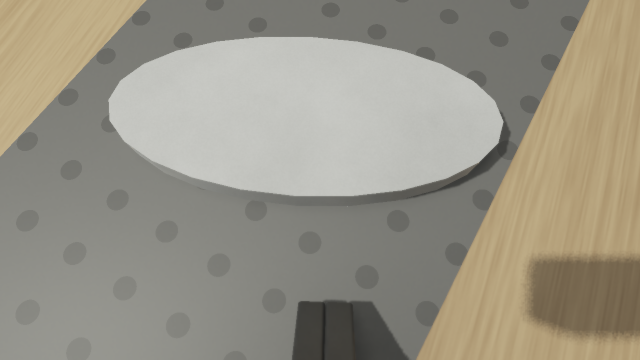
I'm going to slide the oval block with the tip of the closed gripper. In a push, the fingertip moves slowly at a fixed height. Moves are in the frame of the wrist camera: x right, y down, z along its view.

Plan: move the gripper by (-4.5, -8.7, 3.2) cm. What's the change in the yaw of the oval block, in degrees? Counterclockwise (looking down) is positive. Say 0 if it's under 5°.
-32

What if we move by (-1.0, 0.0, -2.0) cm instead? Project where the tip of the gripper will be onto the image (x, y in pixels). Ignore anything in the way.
(293, 337)

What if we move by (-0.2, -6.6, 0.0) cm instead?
(319, 141)
